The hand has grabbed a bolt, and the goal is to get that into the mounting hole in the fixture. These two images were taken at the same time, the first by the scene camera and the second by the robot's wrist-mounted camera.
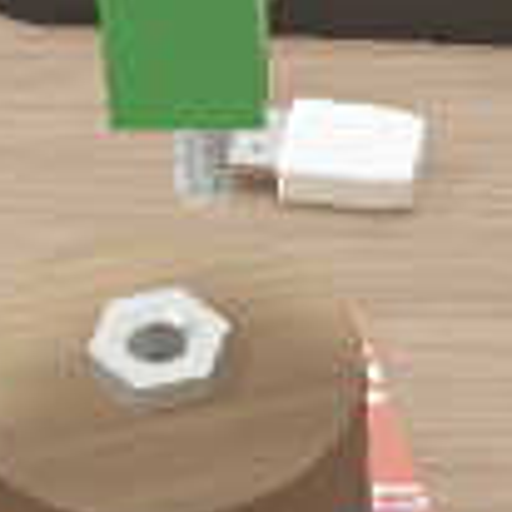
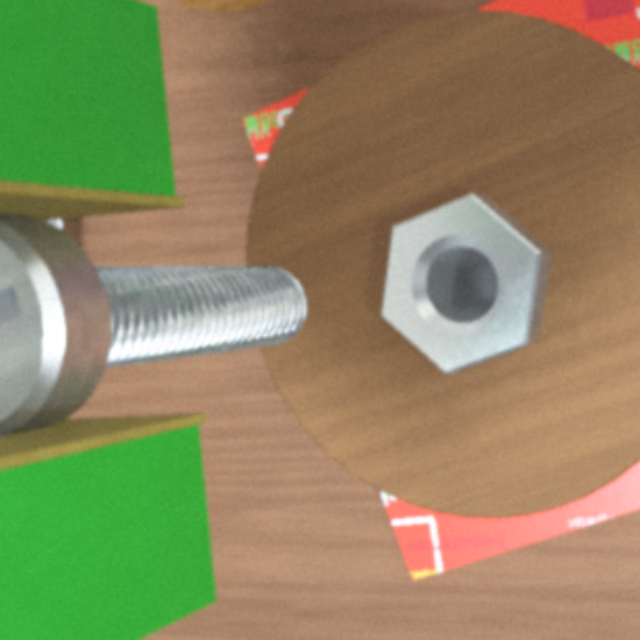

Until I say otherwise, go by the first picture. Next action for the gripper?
Shift the bolt 9 mm to the left and 1 mm further from the camera. Then push it straight in.
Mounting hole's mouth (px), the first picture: (157, 336)
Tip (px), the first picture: (204, 187)
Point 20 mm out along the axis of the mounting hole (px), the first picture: (150, 239)
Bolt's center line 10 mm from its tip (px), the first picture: (200, 138)
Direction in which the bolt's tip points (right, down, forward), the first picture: [0.04, 0.80, 0.60]
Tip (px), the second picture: (272, 305)
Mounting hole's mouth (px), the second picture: (458, 285)
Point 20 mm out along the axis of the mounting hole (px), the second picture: (393, 292)
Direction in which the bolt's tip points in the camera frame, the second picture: [0.27, -0.12, 0.96]
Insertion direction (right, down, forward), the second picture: [0.26, -0.14, 0.95]
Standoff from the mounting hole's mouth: 30 mm
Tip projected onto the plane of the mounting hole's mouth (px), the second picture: (392, 292)
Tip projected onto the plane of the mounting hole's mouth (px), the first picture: (214, 334)
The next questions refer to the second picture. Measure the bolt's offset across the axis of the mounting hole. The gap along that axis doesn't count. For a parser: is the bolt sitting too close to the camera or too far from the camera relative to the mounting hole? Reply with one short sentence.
It is too far from the camera.
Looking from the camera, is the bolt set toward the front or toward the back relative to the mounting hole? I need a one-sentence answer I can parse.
It is set toward the back.
